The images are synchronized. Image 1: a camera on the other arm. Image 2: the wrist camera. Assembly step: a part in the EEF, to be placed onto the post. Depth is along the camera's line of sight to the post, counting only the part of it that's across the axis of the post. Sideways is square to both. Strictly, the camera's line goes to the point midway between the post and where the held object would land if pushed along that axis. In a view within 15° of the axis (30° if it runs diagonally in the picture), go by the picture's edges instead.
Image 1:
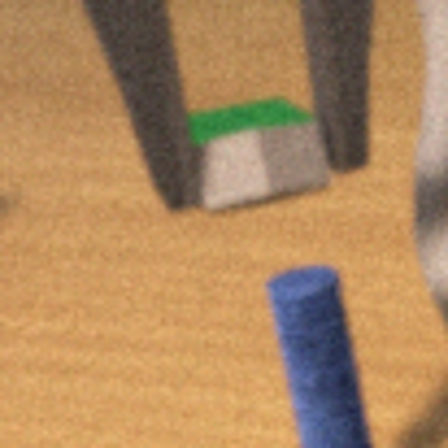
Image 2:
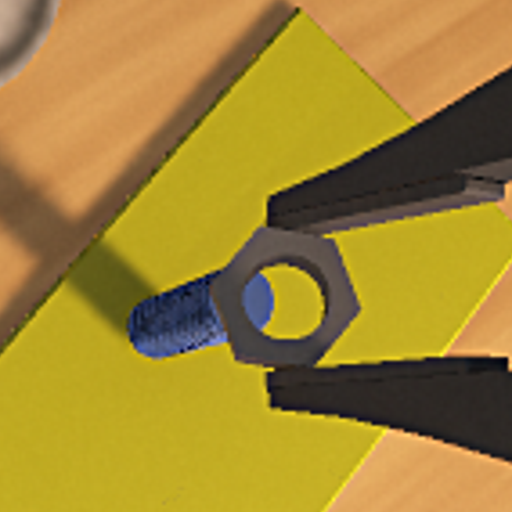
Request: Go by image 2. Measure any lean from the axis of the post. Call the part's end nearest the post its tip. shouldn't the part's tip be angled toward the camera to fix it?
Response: yes
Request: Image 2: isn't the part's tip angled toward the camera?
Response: no
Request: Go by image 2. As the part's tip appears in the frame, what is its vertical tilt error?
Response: Tip tilted down
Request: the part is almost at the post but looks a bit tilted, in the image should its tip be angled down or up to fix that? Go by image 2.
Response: its tip should be angled up.
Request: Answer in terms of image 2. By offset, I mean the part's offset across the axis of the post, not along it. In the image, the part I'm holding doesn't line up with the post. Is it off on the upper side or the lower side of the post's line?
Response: lower
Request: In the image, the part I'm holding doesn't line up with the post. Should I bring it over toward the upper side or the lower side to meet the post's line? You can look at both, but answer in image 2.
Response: upper
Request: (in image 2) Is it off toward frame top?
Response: No
